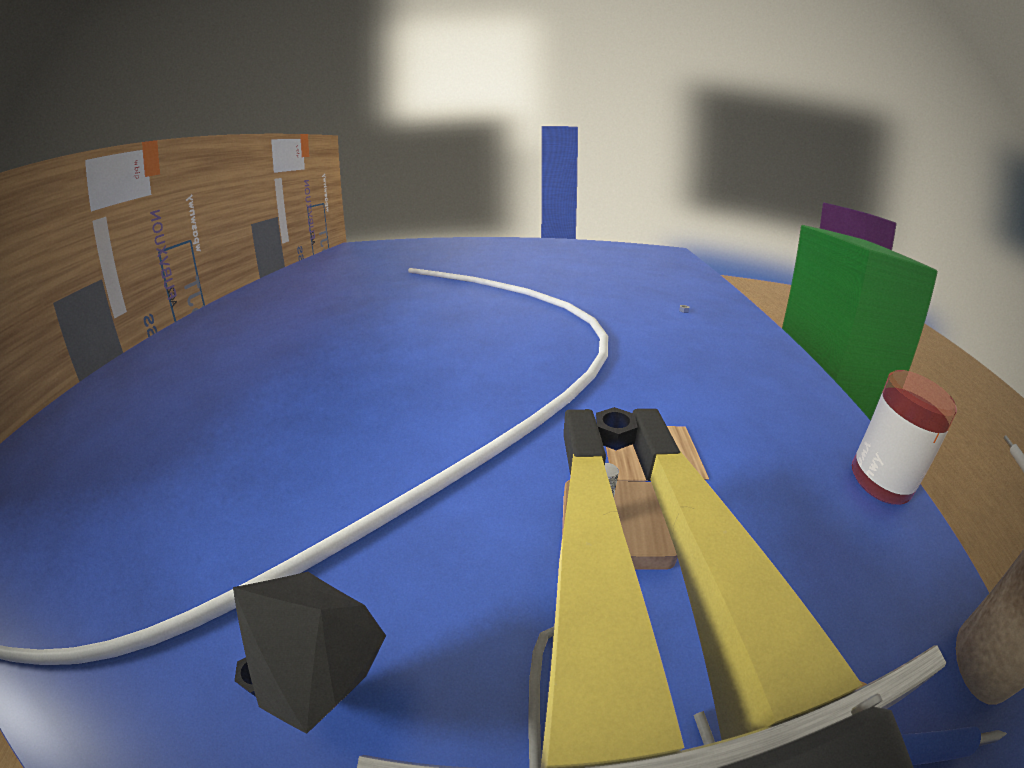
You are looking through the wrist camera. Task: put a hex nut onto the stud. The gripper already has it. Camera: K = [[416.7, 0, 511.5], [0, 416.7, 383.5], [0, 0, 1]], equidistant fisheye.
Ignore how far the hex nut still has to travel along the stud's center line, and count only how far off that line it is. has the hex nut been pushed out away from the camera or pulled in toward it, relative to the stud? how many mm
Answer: pushed out away from the camera, 1.6 mm
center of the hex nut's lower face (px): (614, 436)
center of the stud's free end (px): (607, 469)
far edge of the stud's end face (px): (608, 462)
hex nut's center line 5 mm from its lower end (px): (615, 424)
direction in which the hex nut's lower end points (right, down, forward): [0.04, 0.86, 0.51]
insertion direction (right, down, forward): [0.01, 0.87, 0.49]
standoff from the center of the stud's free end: 12.8 mm
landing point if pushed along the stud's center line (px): (609, 466)
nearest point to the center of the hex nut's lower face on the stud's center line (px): (612, 439)
